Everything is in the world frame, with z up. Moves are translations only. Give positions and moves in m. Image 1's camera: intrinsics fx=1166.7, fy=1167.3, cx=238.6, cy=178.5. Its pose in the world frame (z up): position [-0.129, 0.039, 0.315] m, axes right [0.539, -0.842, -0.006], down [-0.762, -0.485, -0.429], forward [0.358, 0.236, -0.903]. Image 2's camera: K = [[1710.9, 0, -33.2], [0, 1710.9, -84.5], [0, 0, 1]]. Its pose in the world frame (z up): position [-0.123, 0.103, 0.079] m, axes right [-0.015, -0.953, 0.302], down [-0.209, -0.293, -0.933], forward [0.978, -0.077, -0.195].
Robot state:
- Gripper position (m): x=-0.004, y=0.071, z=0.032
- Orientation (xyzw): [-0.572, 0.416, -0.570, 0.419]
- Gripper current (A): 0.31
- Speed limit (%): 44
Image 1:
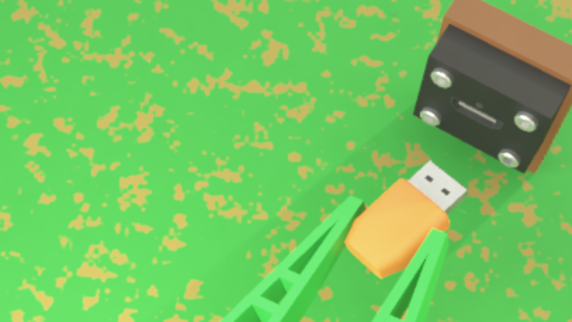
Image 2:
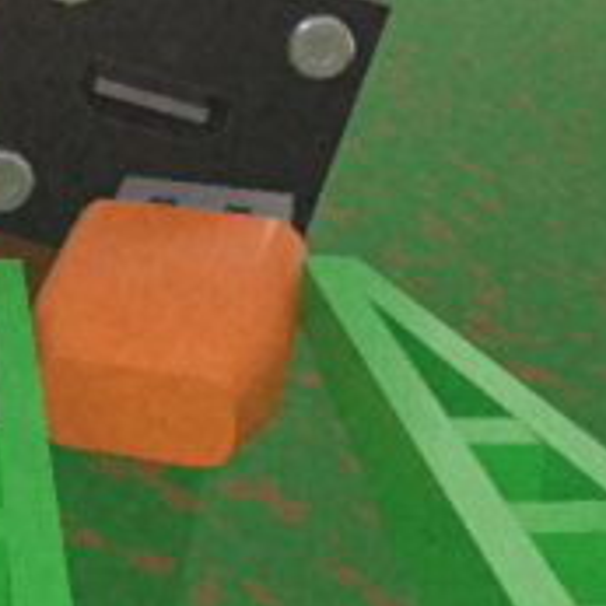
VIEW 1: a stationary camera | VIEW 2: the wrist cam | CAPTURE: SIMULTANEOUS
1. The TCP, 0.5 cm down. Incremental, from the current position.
x=0.000, y=0.000, z=-0.005
